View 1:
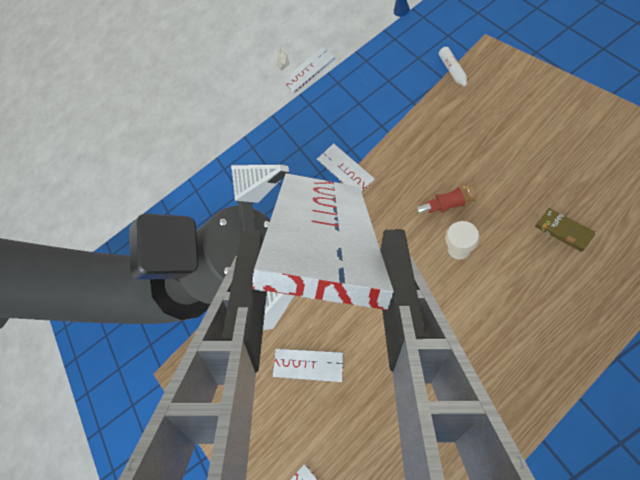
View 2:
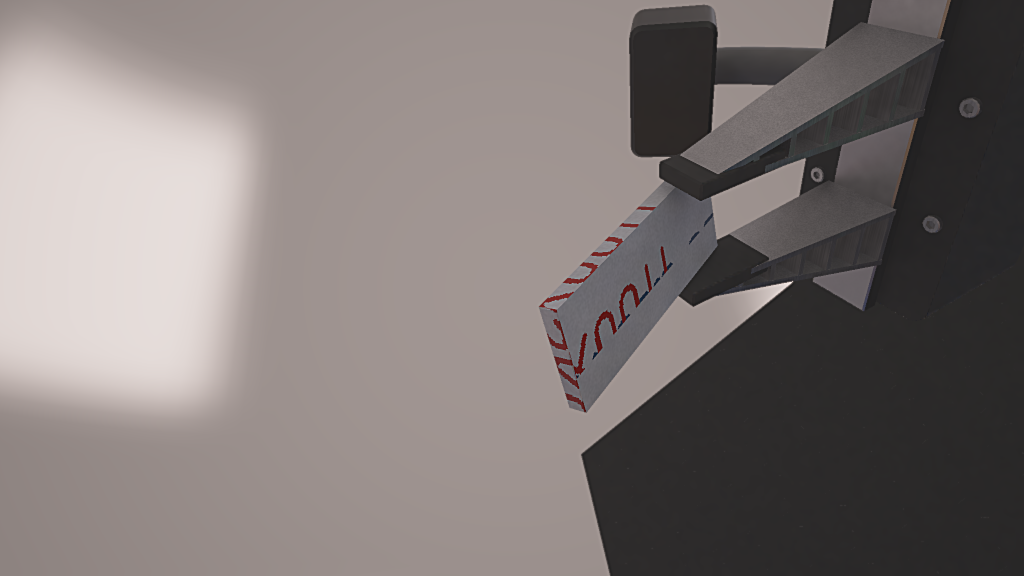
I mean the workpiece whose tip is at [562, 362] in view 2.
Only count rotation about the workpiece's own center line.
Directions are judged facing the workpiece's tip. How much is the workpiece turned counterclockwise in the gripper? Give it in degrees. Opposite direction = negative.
11

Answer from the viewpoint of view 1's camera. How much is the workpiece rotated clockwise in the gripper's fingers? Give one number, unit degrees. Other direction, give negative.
11
